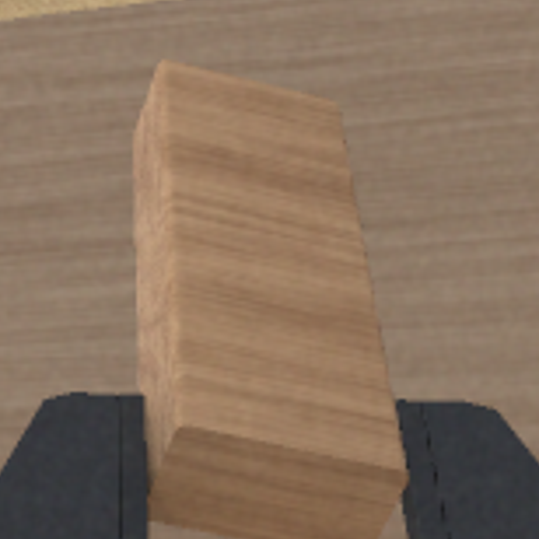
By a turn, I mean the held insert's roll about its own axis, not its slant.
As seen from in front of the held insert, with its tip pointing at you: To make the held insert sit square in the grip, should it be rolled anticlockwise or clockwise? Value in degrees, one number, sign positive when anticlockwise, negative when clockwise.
-14
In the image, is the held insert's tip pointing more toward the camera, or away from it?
Away
